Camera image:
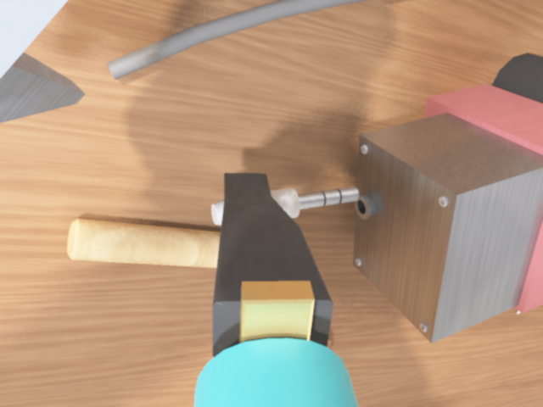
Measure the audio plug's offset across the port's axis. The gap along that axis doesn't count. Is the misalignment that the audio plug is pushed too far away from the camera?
No
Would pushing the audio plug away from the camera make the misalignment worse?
No
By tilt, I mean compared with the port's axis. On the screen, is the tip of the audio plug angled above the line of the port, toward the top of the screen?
No
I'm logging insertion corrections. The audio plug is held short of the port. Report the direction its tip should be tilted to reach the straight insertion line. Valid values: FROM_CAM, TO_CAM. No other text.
TO_CAM
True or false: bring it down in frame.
True
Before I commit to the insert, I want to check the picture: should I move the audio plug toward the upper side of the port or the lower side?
Move it toward the lower side in the picture.
